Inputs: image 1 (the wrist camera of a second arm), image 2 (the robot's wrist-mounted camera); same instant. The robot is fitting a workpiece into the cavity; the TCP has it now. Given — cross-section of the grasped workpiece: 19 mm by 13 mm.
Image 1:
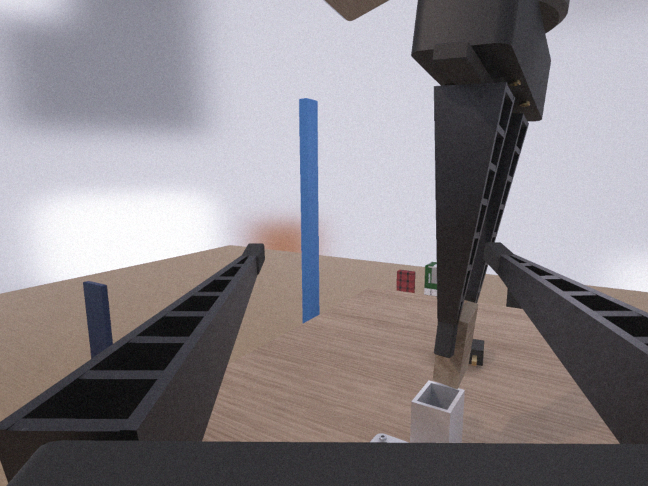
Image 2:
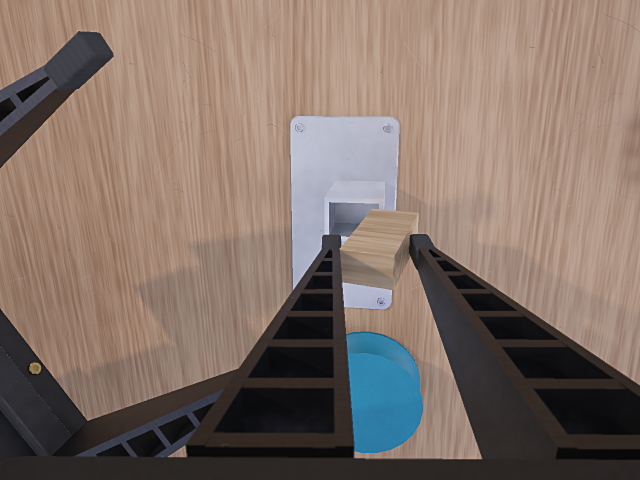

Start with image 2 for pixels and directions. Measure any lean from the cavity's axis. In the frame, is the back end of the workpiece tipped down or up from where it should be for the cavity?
down

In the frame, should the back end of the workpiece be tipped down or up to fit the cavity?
up

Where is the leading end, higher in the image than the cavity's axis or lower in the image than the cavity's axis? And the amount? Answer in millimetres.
lower, 0.5 mm

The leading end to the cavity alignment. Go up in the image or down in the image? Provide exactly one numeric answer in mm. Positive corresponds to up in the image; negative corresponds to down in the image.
0.5

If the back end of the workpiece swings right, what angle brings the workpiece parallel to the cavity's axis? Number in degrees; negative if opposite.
14

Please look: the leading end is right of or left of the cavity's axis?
right

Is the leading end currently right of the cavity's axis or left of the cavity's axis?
right
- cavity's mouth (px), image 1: (438, 395)
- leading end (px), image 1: (450, 373)
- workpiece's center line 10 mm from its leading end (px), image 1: (452, 359)
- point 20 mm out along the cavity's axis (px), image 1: (440, 357)
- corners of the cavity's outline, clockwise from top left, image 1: (431, 382), (459, 390), (447, 409), (416, 400)
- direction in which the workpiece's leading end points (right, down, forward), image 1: [0.02, 0.90, 0.44]
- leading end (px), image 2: (394, 225)
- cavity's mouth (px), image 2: (353, 220)
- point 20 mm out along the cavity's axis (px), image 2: (349, 232)
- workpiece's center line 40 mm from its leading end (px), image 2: (367, 268)
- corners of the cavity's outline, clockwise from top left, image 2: (329, 202), (378, 203), (377, 238), (328, 236)
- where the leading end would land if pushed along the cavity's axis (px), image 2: (394, 222)
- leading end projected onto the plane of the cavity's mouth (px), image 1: (450, 381)
